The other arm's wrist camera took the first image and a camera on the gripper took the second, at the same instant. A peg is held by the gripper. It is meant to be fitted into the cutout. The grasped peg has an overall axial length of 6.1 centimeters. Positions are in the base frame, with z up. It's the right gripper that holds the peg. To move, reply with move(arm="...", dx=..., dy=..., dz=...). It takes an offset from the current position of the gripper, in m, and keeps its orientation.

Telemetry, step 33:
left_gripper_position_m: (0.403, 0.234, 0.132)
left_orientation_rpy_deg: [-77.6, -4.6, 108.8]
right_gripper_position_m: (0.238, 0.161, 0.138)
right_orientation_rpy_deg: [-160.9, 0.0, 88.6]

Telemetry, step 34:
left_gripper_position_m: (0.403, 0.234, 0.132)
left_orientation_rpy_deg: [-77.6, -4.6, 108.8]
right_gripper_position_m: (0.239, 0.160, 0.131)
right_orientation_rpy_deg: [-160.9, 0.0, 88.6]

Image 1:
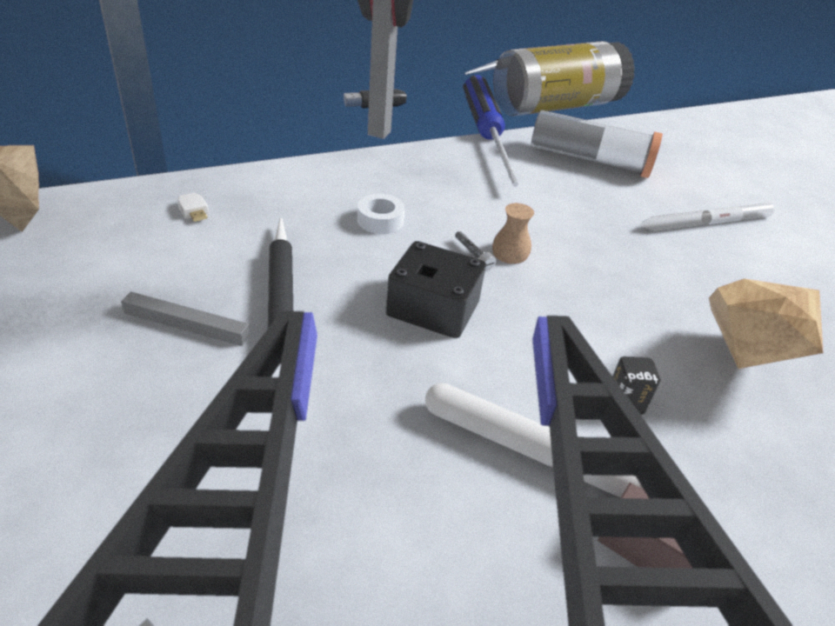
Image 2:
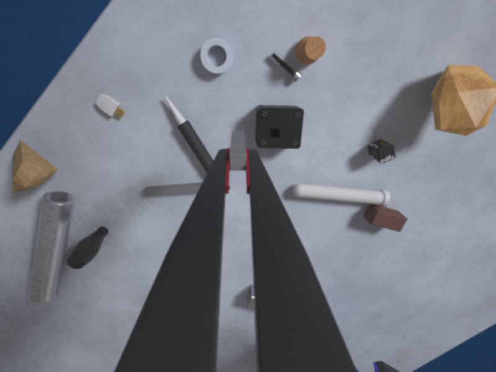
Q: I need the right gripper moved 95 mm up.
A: move(arm="right", dx=0.000, dy=0.000, dz=0.095)
